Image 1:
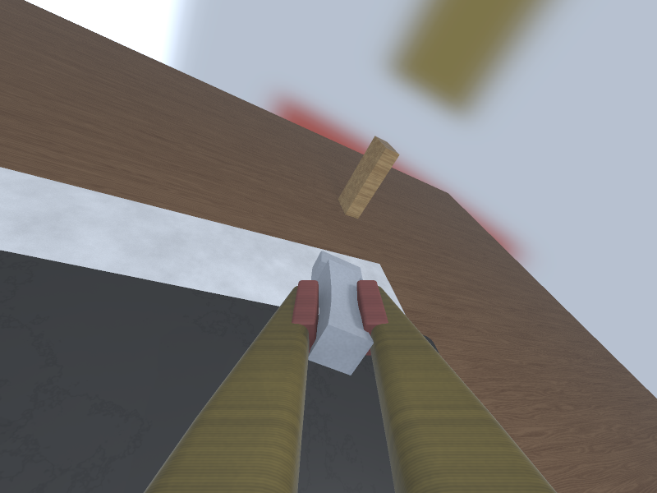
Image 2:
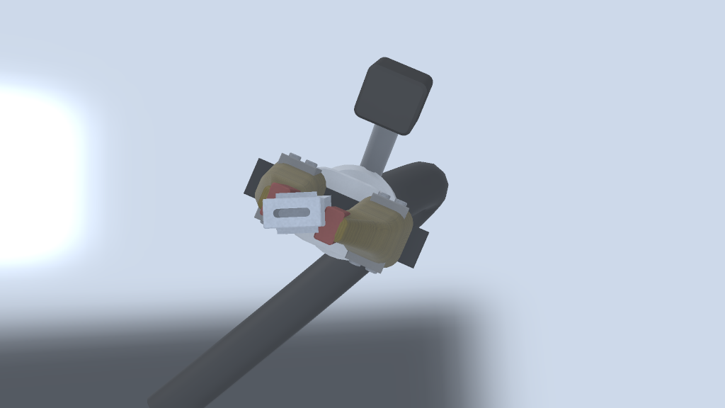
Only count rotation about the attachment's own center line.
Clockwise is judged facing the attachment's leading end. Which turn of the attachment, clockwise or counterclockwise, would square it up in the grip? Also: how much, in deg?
clockwise, 26°
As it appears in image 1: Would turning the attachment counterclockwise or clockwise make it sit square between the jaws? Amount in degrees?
counterclockwise, 26°
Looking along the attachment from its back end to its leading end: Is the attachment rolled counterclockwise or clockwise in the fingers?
clockwise
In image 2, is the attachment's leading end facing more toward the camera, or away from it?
toward
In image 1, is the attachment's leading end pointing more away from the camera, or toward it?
away
